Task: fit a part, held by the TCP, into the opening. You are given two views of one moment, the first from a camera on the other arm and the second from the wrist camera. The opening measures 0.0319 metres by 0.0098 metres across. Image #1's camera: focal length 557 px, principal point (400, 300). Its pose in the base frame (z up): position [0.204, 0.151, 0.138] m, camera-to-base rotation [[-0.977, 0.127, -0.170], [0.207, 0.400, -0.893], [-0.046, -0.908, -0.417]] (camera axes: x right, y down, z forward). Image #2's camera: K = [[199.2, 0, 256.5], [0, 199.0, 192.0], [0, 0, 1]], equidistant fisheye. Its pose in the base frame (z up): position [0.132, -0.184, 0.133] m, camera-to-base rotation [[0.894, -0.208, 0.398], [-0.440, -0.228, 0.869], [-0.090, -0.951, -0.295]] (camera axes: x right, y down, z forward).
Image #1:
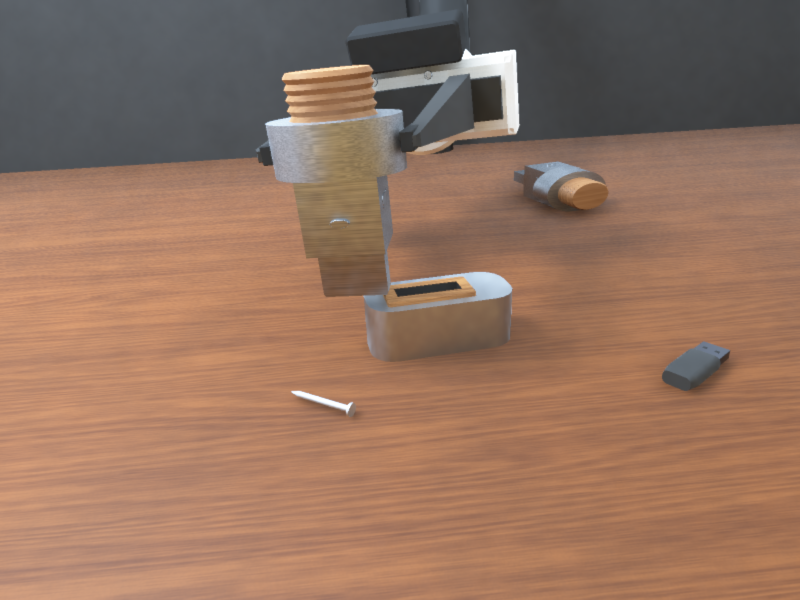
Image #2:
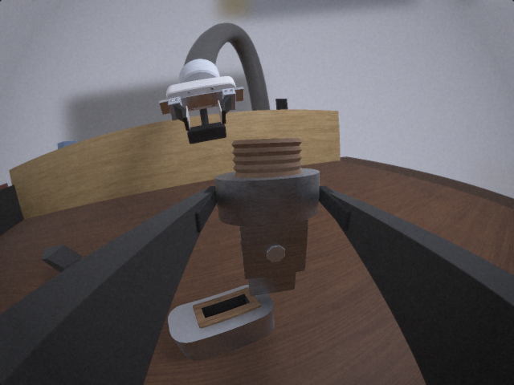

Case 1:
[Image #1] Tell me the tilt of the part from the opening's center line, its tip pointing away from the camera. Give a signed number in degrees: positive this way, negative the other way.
1
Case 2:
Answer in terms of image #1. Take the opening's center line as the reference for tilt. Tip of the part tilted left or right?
Right
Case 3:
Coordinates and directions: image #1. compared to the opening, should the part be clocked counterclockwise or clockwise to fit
counterclockwise
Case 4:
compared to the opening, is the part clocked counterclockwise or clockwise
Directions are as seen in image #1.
clockwise
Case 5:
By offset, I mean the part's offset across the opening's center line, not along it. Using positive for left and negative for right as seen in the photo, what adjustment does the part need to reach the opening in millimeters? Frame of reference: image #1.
-34 mm
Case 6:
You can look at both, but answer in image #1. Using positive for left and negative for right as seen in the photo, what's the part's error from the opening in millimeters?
+34 mm
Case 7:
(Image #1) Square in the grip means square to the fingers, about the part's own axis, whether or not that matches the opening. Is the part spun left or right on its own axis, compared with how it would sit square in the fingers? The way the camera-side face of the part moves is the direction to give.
right
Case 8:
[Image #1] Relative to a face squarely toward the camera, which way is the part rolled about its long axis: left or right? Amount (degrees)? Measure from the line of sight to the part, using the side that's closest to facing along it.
14 degrees left
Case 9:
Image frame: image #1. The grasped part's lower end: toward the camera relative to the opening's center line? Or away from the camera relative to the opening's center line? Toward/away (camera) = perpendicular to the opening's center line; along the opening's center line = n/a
toward
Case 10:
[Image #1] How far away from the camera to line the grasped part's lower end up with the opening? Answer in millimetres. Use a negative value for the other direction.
3
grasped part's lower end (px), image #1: (358, 292)
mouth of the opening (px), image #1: (427, 288)
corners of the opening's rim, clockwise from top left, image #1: (393, 289), (456, 281), (462, 288), (397, 297)
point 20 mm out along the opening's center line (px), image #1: (426, 250)
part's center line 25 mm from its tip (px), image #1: (351, 243)
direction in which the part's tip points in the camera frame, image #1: [0.09, 0.90, 0.44]
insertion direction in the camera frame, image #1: [0.05, 0.91, 0.42]
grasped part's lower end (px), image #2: (271, 289)
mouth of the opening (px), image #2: (225, 305)
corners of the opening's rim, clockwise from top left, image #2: (201, 308), (244, 293), (250, 302), (204, 318)
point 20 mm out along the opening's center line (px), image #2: (219, 285)
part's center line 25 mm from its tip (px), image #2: (271, 260)
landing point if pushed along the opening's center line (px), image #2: (271, 290)
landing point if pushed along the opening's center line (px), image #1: (358, 295)
